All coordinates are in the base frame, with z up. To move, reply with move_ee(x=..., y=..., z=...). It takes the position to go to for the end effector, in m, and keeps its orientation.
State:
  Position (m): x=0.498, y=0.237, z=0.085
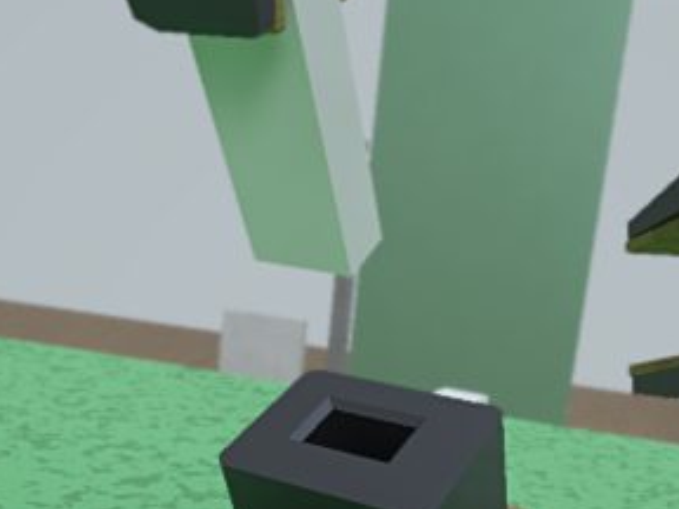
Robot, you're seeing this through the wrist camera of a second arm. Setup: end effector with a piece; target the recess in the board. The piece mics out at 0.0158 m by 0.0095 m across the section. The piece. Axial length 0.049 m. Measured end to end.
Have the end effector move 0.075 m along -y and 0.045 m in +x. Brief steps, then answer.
Now at x=0.498, y=0.237, z=0.085
Move by x=0.045, y=-0.075, z=0.000
x: 0.498 + 0.045 = 0.543
y: 0.237 - 0.075 = 0.162
z: 0.085 + 0.000 = 0.085
Final answer: move_ee(x=0.543, y=0.162, z=0.085)
